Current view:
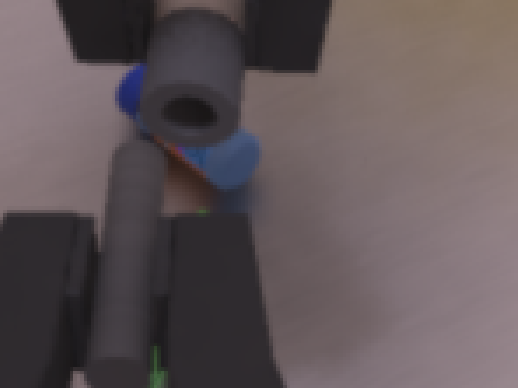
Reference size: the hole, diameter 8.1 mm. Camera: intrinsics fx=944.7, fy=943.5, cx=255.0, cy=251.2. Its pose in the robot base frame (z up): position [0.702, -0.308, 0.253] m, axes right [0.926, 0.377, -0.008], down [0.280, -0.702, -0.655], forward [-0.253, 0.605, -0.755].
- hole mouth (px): [189, 117]
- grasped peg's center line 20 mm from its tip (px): [129, 261]
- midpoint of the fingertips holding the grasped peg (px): [130, 253]
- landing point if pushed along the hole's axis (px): [147, 111]
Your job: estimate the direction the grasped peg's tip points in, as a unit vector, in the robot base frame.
[-0.40, 0.91, -0.07]
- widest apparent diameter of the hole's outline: 55 px
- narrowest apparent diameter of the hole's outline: 37 px
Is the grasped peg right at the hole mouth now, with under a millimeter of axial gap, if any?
no
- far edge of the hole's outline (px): [186, 134]
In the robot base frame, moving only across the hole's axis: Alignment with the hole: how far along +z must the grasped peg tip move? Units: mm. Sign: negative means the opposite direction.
-1.0
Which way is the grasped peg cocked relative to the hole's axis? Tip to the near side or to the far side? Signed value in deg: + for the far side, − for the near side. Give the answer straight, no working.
11
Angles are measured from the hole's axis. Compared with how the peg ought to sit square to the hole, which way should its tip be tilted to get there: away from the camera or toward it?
Toward it
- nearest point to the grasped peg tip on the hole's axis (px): [183, 167]
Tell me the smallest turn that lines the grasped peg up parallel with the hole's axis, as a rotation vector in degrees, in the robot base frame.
[10, 4, -5]
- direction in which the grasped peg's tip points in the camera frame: [-0.03, -0.71, 0.71]
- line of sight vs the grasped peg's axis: 40°
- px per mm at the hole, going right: 6.7
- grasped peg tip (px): [139, 161]
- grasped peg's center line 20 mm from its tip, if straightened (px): [120, 278]
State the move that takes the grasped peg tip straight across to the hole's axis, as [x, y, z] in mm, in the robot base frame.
[5.9, 2.1, -1.0]
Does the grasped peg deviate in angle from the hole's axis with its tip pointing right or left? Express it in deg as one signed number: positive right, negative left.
-3
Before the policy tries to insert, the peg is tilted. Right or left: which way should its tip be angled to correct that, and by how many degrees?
Right, 3 degrees
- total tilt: 12°
